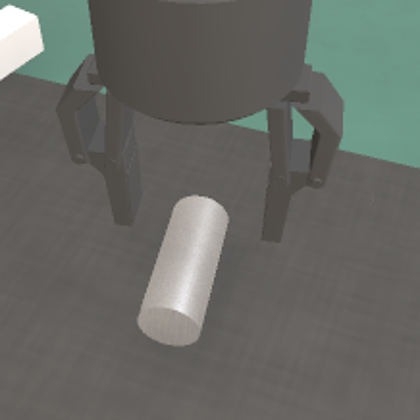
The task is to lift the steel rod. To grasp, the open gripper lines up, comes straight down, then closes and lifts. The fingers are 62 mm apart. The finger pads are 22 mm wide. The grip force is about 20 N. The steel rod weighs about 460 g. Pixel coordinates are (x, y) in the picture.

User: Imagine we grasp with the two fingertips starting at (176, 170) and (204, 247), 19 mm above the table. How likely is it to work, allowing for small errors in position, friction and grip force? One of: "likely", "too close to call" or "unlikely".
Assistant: unlikely
